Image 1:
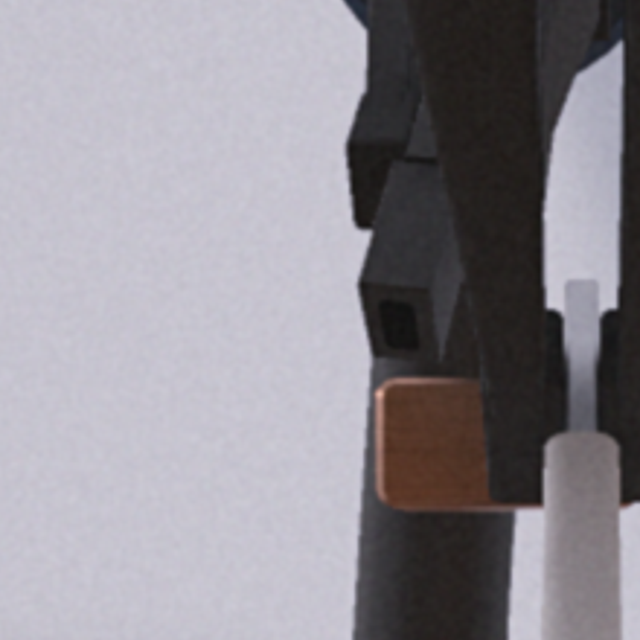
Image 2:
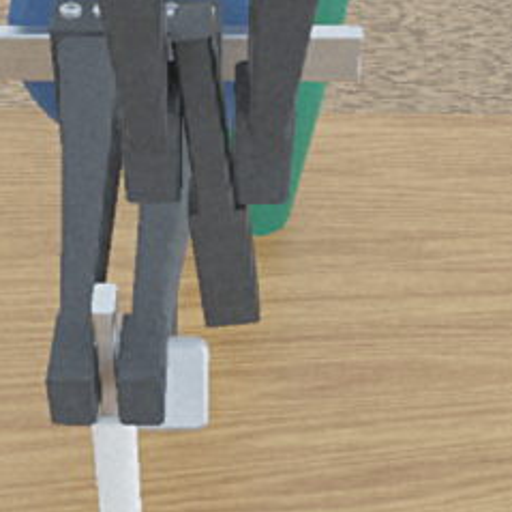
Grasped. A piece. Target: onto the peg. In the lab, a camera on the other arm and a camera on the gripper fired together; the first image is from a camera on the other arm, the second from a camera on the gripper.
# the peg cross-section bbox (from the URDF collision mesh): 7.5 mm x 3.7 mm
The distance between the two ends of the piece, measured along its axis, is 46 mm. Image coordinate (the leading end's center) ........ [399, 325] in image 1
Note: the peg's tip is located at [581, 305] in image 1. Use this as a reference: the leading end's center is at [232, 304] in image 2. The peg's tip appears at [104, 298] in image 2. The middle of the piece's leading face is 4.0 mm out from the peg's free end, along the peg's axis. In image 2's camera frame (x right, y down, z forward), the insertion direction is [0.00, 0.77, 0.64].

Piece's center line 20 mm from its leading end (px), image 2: [216, 191]
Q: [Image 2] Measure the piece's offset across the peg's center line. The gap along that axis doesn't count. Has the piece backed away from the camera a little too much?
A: No
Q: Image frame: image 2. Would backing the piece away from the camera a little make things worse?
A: No
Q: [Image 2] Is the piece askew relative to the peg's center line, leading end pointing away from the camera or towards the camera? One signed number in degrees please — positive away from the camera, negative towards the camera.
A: -7
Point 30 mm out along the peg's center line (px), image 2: [91, 139]
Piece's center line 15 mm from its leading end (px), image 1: [424, 233]
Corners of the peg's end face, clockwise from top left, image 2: [95, 283], [116, 283], [113, 312], [91, 312]
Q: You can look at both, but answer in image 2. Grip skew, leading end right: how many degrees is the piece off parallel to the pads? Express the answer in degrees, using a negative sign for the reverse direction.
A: 8
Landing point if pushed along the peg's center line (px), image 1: [396, 349]
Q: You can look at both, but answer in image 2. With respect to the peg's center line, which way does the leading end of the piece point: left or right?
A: Right
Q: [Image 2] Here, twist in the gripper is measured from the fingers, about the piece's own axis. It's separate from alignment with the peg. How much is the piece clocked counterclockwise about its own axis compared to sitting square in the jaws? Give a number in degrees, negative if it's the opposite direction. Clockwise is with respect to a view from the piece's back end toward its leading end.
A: 0
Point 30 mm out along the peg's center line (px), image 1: [581, 143]
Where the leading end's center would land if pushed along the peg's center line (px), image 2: [232, 323]
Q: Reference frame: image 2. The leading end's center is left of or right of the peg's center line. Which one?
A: Right
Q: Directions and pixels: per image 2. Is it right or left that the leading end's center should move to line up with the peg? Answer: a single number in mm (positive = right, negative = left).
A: -20.7
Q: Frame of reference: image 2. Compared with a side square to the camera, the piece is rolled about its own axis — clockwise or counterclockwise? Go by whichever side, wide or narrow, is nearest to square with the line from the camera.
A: Clockwise
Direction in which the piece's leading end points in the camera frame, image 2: [0.14, 0.83, 0.55]
